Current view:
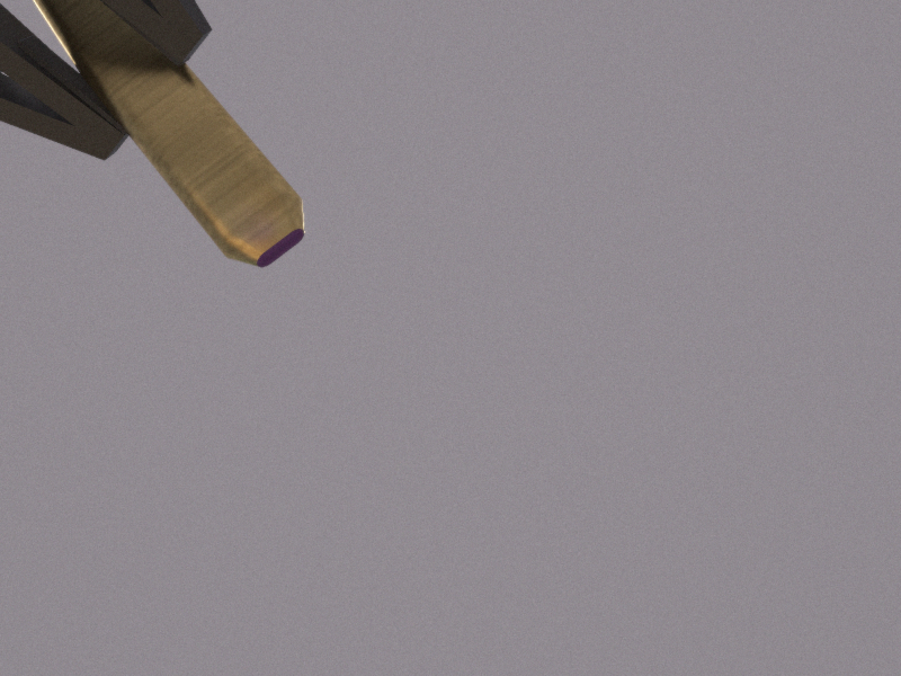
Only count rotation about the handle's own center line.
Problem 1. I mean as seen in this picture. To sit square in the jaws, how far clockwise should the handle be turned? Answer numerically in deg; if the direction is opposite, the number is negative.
-26.3
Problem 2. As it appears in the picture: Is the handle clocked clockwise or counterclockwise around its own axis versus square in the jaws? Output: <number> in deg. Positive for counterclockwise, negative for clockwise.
-26.3
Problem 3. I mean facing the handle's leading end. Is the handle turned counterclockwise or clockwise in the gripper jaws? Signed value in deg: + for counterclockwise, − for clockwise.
-26.3
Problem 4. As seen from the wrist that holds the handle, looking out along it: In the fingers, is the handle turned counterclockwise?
Yes
